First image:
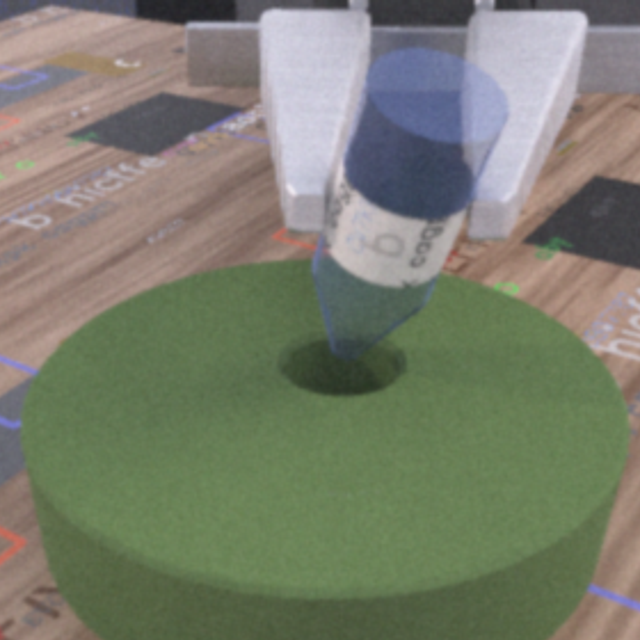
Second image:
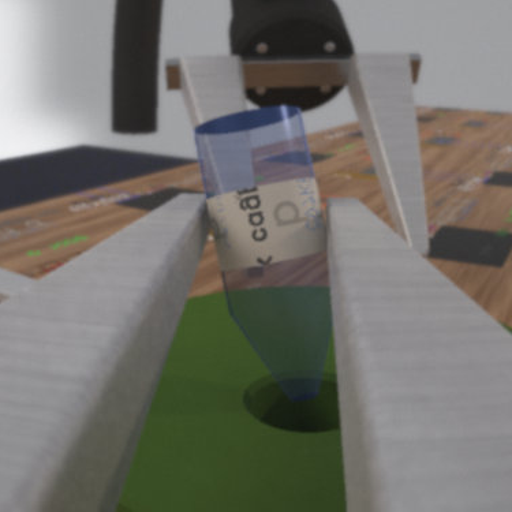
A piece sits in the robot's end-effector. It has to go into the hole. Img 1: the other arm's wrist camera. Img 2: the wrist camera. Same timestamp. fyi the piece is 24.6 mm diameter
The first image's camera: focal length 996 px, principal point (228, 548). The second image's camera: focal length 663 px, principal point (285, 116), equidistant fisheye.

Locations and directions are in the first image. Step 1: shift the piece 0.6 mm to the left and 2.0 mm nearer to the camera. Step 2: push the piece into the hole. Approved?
Not yet. Swing the piece's tail end 12.3° to the left and 17.2° further from the camera, pivoting on its tip. Then make that move, and slide it straight in.
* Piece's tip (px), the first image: (345, 349)
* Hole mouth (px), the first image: (341, 361)
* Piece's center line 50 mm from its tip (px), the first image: (413, 160)
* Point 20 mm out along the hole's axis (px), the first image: (345, 276)
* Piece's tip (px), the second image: (304, 396)
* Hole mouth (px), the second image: (306, 398)
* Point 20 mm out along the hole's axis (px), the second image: (309, 320)
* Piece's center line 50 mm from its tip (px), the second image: (258, 179)
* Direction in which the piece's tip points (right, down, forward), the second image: [0.20, 0.96, -0.17]
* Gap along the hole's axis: 1.7 mm
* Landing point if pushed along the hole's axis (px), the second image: (304, 403)
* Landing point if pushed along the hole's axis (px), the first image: (344, 356)
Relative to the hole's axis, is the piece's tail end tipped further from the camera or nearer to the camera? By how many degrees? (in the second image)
Further, 16.0°
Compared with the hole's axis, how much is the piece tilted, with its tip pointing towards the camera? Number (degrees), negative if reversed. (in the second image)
16.0
